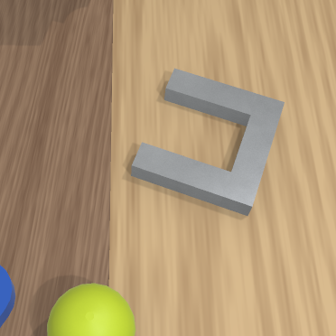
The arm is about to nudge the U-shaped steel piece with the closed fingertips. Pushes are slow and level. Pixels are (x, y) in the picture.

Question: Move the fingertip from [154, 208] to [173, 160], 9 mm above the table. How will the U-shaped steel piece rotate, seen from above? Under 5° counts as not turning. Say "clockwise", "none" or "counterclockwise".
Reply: clockwise
